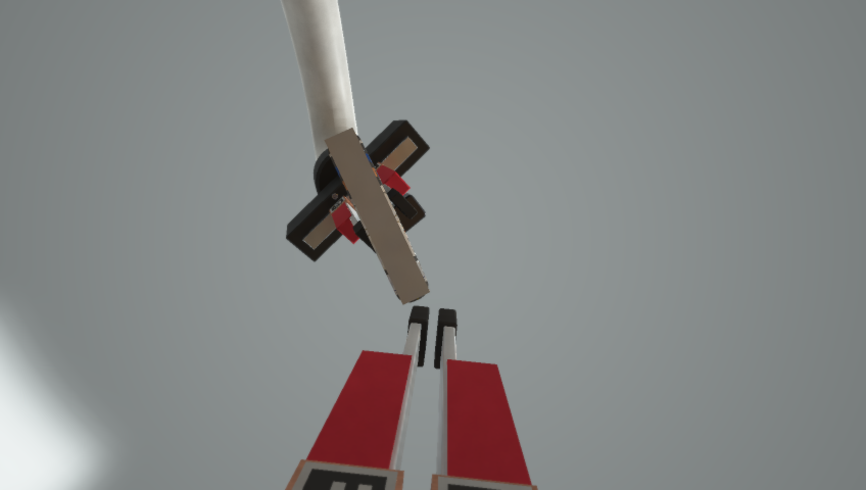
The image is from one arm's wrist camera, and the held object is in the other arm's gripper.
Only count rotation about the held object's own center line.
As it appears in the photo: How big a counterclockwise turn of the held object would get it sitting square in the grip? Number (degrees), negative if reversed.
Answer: 20
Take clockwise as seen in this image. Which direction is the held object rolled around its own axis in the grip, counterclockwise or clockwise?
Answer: Clockwise
